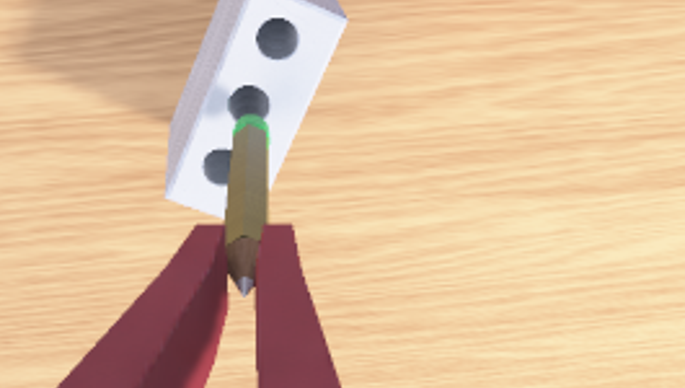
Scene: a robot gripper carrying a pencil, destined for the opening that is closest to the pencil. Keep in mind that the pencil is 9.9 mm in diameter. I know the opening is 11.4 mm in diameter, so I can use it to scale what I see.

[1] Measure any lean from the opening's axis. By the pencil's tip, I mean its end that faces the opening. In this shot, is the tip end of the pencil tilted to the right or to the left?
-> It's tilted to the right.

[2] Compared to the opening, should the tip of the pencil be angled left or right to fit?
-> Left.

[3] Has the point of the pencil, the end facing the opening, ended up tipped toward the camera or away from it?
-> Away from it

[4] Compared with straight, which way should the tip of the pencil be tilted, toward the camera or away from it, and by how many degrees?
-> Toward the camera, 6°

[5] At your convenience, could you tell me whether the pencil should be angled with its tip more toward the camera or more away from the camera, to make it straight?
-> Toward

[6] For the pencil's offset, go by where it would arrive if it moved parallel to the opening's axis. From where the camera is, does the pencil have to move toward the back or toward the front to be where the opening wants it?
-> front
